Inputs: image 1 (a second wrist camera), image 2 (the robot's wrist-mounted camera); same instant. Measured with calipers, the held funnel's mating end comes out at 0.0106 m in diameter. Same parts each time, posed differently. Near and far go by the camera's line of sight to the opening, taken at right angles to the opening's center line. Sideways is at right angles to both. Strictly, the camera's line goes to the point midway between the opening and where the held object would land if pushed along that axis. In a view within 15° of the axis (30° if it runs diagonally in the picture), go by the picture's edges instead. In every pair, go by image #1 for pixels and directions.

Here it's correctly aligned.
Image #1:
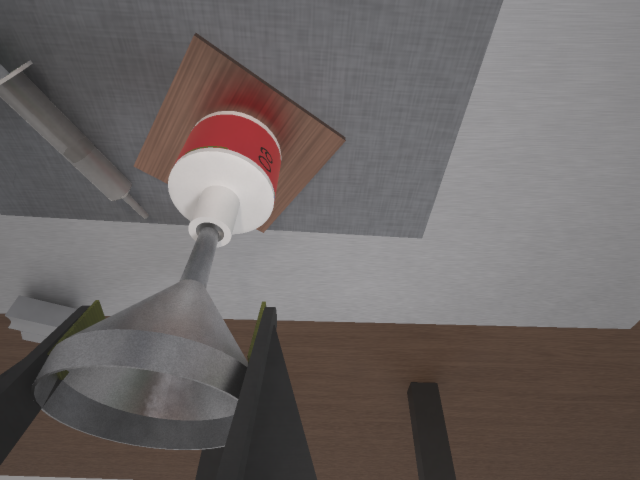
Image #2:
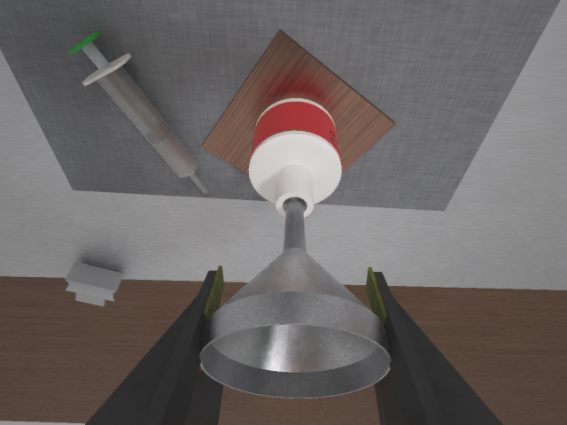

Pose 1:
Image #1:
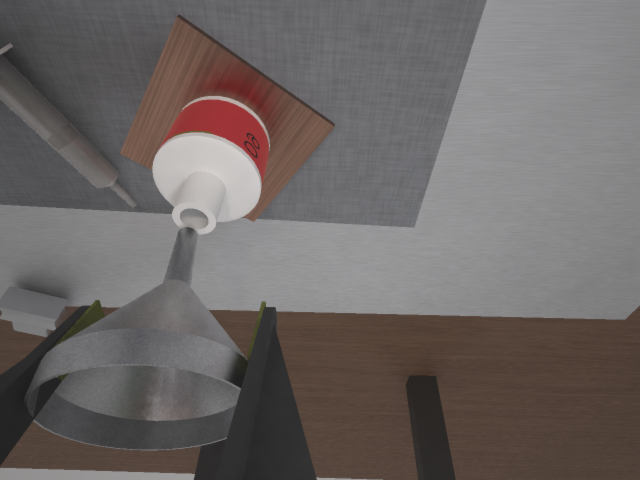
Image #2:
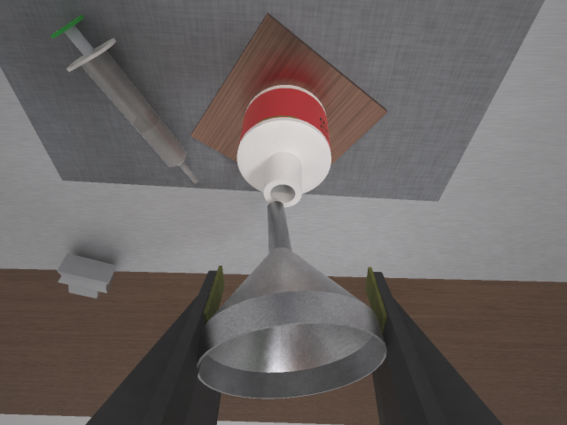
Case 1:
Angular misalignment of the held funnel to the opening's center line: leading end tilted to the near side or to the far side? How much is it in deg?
far side, 4°
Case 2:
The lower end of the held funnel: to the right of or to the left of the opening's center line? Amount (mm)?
left, 0.3 mm
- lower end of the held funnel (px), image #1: (188, 234)
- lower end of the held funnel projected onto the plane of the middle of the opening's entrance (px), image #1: (189, 229)
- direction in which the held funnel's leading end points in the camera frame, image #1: [-0.09, -0.71, 0.70]

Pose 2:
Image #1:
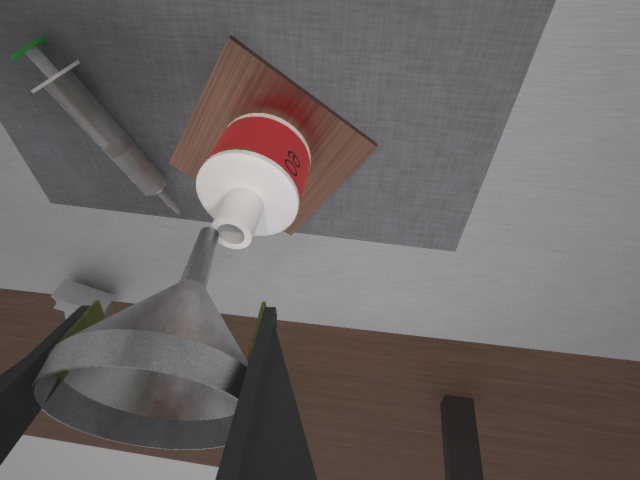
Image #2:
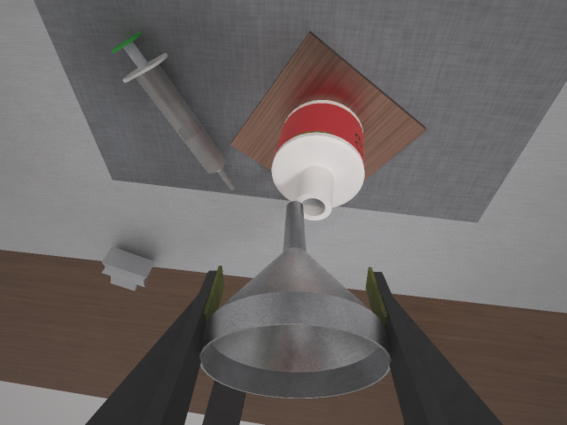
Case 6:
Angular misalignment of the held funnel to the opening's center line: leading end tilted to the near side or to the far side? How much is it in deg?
far side, 3°
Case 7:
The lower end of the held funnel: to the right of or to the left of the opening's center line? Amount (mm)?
left, 8.5 mm
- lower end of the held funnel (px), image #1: (209, 233)
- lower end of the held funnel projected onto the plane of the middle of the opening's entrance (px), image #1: (211, 230)
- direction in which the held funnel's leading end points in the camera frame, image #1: [0.03, -0.71, 0.70]

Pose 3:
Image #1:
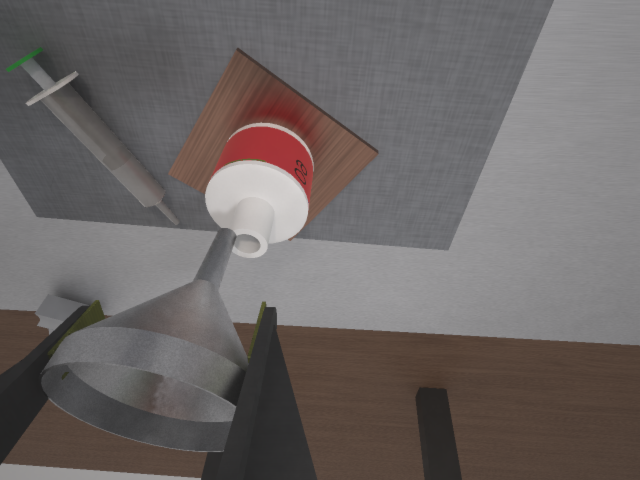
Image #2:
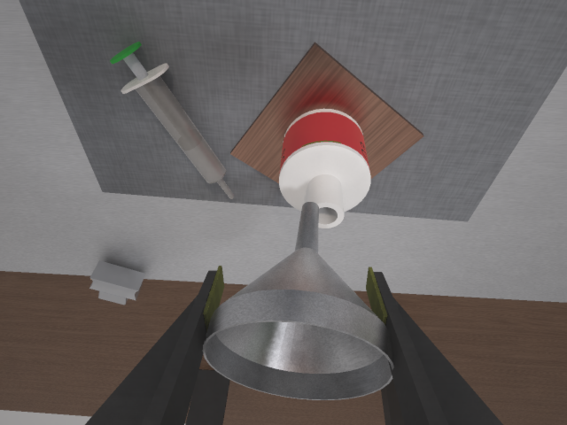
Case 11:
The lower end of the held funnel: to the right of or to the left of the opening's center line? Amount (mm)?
left, 9.4 mm
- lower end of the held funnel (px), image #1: (227, 234)
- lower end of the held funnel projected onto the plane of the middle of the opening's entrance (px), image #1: (227, 234)
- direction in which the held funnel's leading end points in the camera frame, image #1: [0.12, -0.70, 0.70]

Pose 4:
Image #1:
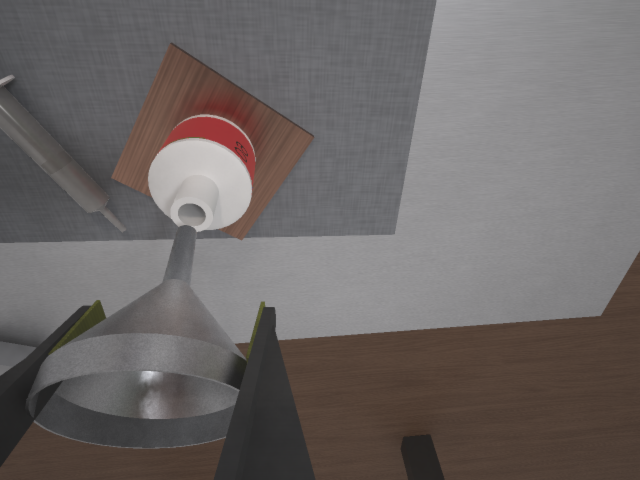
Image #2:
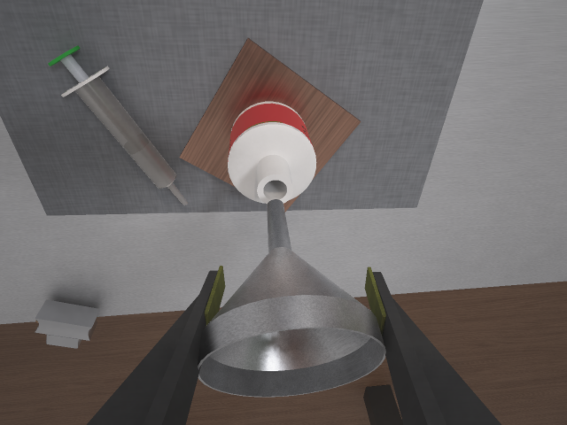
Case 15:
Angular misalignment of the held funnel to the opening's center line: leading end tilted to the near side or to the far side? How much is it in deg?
near side, 10°
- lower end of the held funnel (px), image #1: (186, 231)
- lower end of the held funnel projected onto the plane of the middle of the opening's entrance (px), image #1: (191, 219)
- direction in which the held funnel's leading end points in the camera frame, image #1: [-0.09, -0.73, 0.67]

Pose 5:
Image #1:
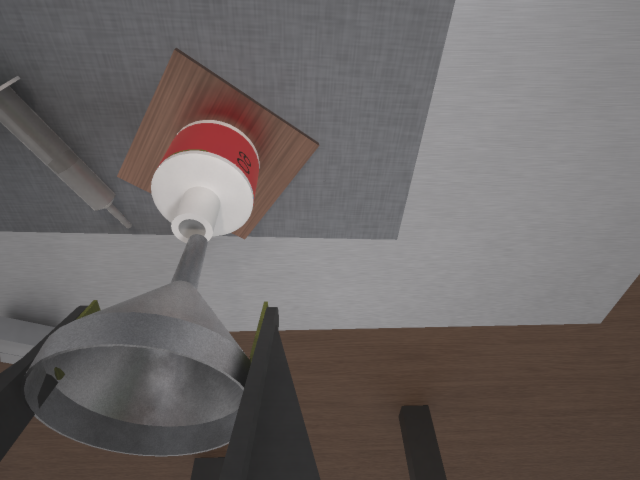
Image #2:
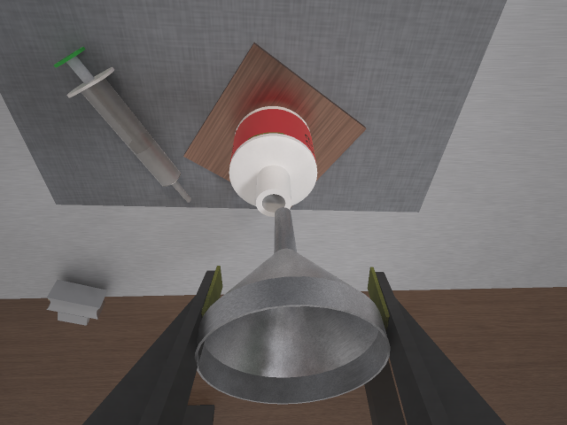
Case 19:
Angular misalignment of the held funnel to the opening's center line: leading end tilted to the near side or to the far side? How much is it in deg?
far side, 2°
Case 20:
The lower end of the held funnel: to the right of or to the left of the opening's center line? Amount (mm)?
right, 4.2 mm
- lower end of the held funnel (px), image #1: (198, 241)
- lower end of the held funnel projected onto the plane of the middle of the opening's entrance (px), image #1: (202, 229)
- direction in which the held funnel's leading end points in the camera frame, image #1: [-0.04, -0.63, 0.77]
